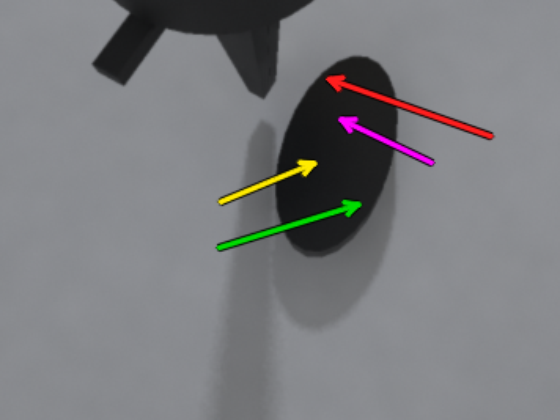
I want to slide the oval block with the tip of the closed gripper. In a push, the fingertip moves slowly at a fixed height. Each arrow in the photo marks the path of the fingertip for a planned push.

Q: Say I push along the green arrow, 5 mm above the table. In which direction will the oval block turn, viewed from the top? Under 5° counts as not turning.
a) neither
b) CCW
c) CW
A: b
